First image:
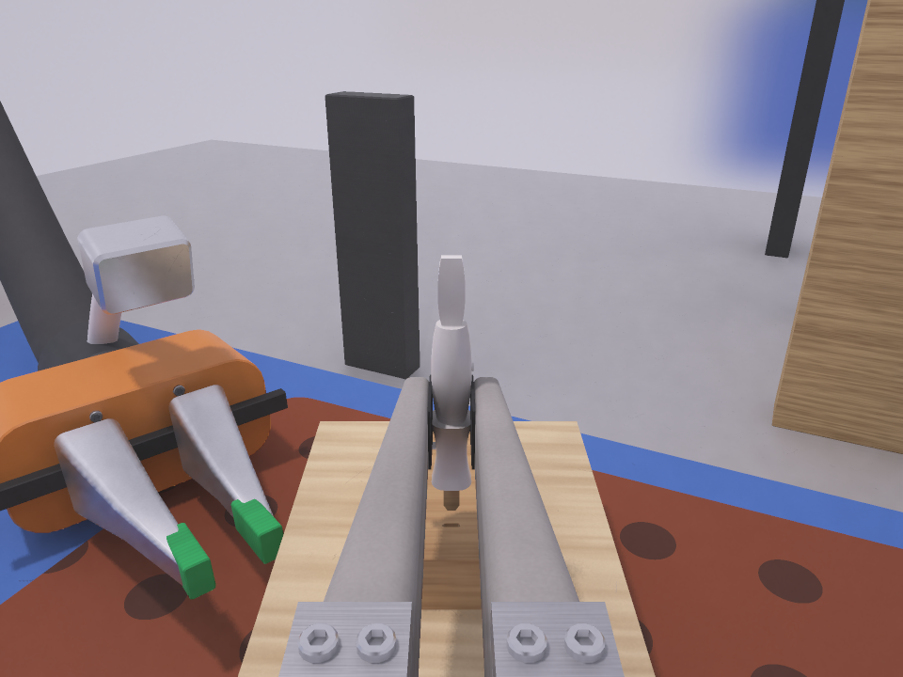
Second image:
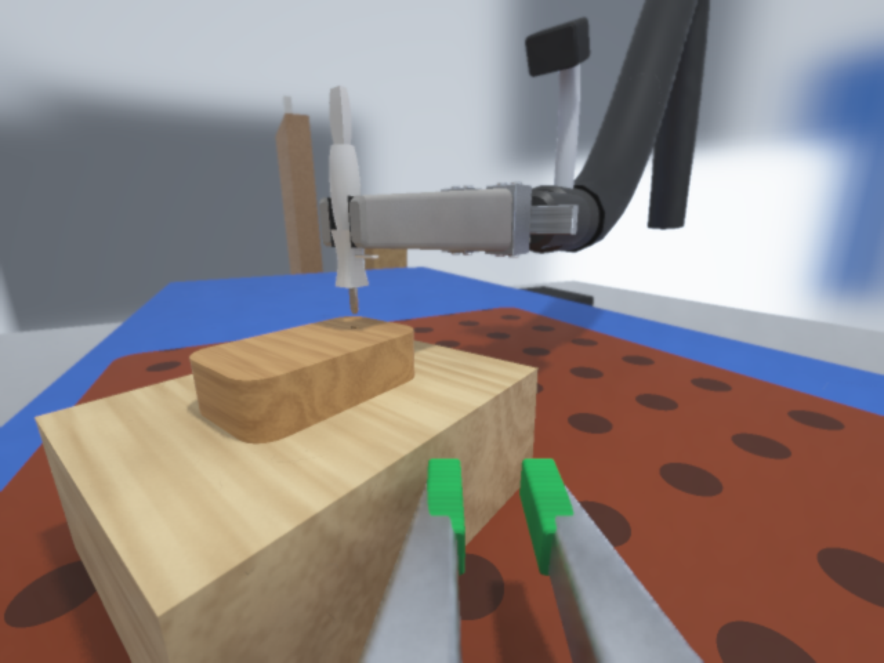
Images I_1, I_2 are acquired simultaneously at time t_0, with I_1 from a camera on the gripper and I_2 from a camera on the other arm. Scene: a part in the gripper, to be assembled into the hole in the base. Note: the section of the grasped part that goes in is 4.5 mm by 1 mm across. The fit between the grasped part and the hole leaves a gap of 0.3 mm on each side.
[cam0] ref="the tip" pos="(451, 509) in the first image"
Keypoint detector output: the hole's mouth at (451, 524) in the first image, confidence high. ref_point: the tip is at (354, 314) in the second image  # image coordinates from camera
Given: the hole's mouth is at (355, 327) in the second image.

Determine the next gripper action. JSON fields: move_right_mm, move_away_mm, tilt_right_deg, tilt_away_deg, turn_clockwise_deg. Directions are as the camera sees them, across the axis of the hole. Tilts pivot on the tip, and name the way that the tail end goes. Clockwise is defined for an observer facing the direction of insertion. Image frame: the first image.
{"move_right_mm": 0.0, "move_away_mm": 0.0, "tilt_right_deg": 0, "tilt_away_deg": 0, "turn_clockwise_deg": 0}
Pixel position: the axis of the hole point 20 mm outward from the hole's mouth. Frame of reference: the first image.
(451, 468)
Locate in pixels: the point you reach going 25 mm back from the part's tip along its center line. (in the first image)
(451, 437)
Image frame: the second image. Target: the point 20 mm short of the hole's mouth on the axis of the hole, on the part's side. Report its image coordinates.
(351, 275)
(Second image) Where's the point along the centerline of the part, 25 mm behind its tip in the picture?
(349, 247)
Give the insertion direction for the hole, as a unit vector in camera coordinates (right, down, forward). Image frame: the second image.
[0.01, 0.96, 0.27]
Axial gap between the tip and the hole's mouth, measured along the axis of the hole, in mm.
5.4 mm
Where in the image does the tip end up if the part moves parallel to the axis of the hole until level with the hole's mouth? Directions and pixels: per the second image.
(355, 327)
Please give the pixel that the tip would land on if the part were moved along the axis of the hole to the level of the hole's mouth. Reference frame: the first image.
(451, 524)
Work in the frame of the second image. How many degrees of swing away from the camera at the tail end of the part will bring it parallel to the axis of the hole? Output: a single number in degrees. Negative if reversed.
0.0
